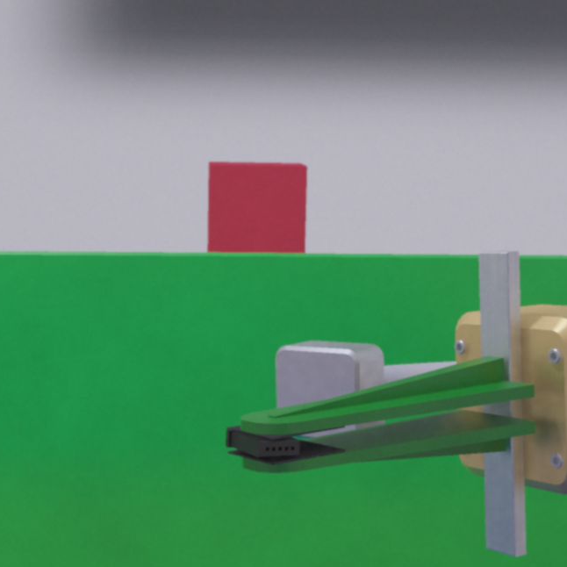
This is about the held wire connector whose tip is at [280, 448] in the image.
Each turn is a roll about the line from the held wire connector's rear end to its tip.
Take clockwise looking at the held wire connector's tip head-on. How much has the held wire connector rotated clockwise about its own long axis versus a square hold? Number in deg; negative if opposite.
5
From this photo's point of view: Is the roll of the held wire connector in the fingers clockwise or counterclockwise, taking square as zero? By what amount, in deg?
Clockwise, 5°
